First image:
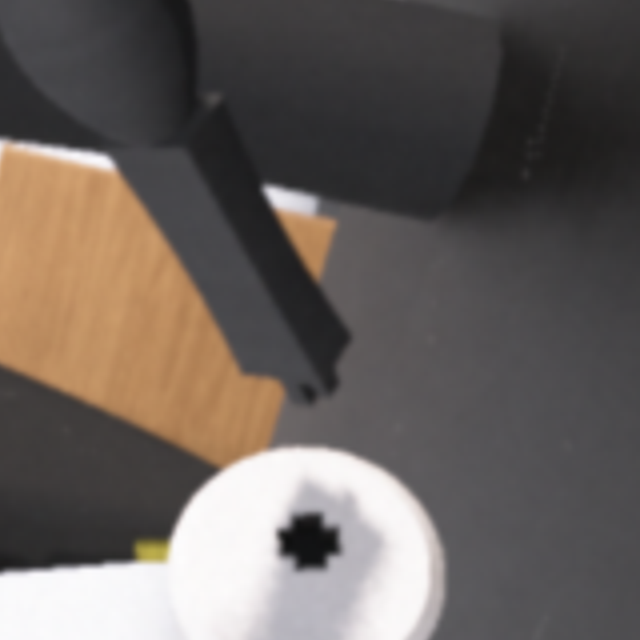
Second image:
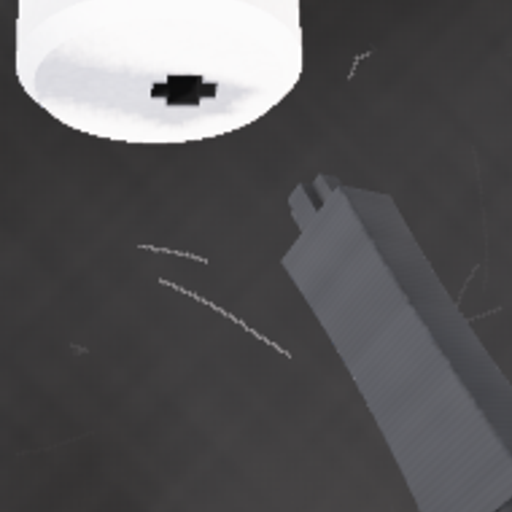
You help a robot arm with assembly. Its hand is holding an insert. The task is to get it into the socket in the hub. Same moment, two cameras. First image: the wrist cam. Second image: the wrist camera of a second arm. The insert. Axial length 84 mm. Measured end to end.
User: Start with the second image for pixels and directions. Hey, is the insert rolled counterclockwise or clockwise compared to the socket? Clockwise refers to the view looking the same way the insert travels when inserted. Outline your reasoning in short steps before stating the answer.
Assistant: Across its leading end, its midline runs from (299, 214) to (328, 174)
Matched to the socket, that would run from (311, 213) to (315, 175)
So it's rolled about 30° clockwise
=> Clockwise
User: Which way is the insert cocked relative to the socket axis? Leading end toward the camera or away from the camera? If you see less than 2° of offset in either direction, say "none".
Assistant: Away
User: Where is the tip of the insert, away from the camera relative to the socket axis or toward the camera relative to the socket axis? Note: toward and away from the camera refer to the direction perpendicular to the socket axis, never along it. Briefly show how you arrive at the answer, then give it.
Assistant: The second image: leading end at (313, 194), socket at (184, 90)
The first image: leading end at (314, 387), socket at (308, 541)
Let g be the gap along the axis, d the offset away from the second image's camera, and s the offset to the right in the second image
s ≈ 11.5 mm
In the second image it looks 9.8 mm out along the axis: 0.88 g + 0.48 d - 0.03 s = 9.8
In the first image it looks -0.4 mm across the axis (right is positive): 0.97 d - 0.25 s = -0.4
Solving: g = 10.1 mm, d = 2.6 mm
=> Away
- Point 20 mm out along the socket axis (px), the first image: (314, 454)
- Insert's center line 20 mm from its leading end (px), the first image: (228, 240)
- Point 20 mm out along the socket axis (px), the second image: (189, 293)
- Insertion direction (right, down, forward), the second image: [0.00, -0.94, 0.34]
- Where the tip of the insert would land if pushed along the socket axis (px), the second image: (306, 95)
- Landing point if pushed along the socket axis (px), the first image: (312, 434)
